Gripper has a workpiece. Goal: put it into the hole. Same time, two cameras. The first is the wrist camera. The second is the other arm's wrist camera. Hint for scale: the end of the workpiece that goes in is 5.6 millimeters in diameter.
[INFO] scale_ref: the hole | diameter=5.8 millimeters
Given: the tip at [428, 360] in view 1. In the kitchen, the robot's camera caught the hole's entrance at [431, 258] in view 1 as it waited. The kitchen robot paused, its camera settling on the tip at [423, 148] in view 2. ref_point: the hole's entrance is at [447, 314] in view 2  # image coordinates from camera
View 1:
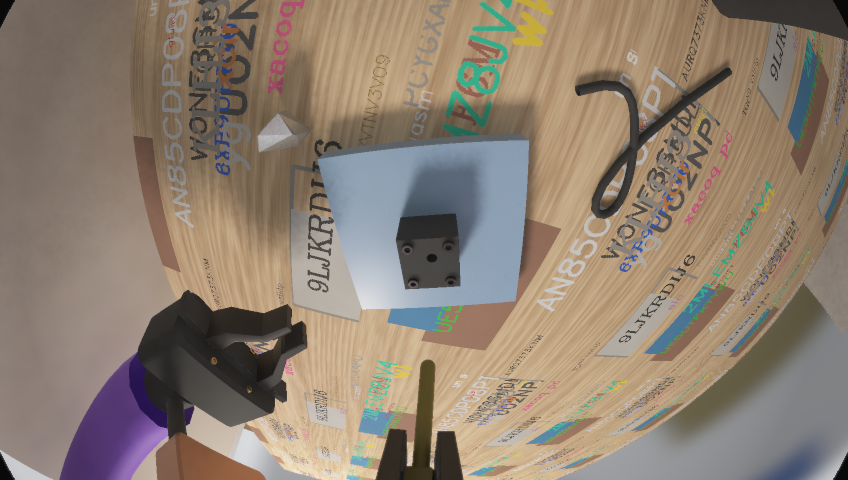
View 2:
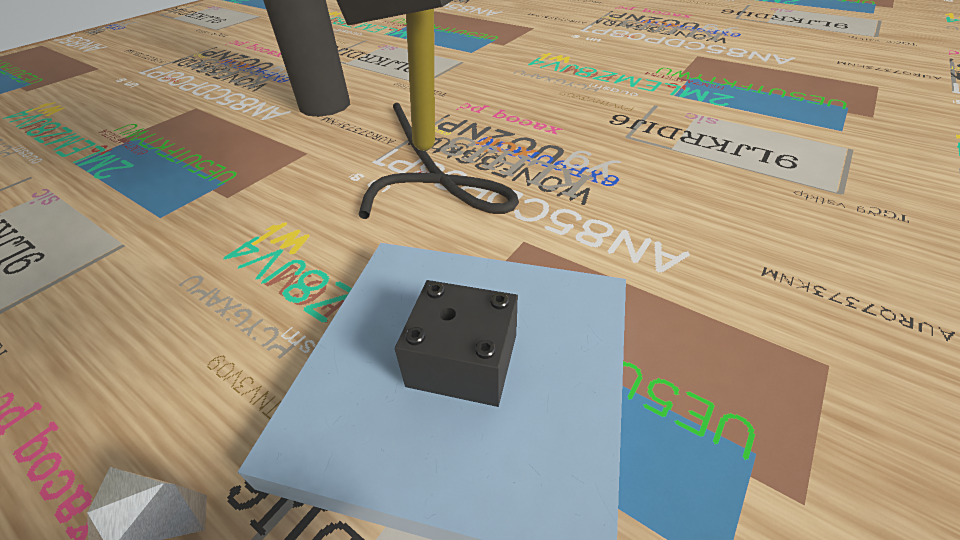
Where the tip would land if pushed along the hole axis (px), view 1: [431, 257]
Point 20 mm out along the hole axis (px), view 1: [431, 283]

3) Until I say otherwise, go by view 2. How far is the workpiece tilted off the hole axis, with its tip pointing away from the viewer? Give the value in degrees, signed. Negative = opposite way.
5

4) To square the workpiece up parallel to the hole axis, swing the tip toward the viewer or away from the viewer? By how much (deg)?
Toward, 5 deg
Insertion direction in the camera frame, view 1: [0.03, -0.56, 0.83]

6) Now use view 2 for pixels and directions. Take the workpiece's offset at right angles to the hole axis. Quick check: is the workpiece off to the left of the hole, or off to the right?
It's off to the left.

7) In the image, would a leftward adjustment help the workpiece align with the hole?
No
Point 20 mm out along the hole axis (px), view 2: [442, 273]

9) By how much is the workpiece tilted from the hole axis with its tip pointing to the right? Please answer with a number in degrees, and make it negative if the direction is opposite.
-5
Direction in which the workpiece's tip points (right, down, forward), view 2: [-0.07, 0.67, 0.74]
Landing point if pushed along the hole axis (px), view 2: [445, 314]
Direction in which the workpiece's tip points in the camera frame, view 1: [0.06, -0.65, 0.76]
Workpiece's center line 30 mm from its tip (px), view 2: [420, 19]
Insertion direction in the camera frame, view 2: [0.03, 0.72, 0.70]
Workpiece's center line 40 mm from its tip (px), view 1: [420, 466]
